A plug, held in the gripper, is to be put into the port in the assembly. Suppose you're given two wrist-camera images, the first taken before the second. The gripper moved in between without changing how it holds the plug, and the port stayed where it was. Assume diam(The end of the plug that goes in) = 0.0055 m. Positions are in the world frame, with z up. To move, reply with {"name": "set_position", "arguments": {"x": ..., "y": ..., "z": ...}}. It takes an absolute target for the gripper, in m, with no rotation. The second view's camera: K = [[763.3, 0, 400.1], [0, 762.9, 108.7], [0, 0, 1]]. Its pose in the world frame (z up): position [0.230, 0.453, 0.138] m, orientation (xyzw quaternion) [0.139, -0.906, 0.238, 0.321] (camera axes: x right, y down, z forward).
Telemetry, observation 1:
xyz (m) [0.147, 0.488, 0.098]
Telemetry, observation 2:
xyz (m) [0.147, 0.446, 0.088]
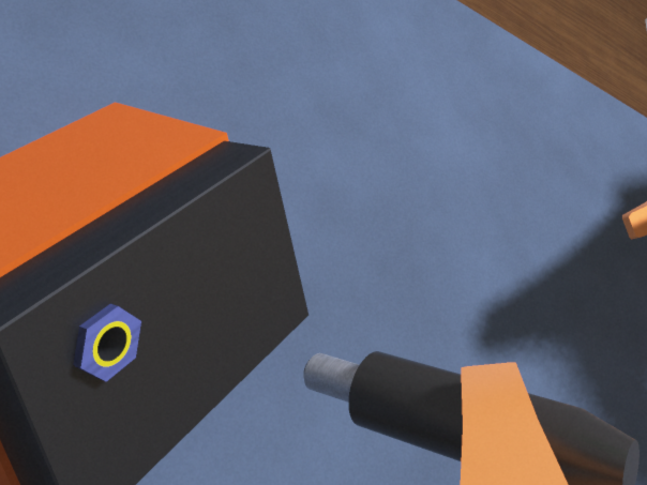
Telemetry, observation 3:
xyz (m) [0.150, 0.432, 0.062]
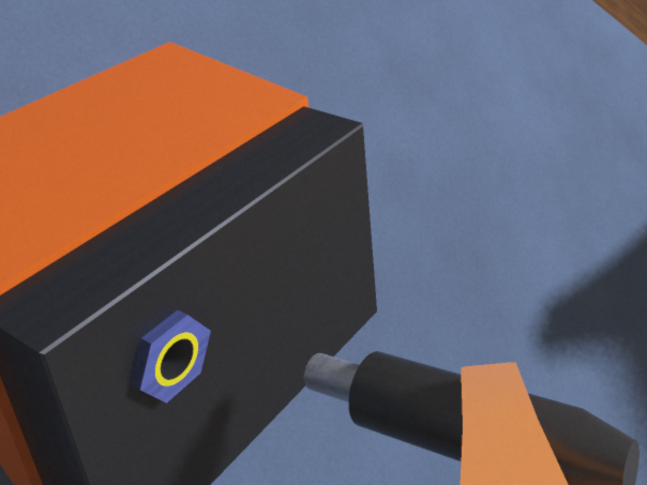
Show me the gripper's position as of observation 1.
[0.147, 0.488, 0.098]
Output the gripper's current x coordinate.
0.150
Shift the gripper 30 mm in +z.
{"name": "set_position", "arguments": {"x": 0.150, "y": 0.432, "z": 0.092}}
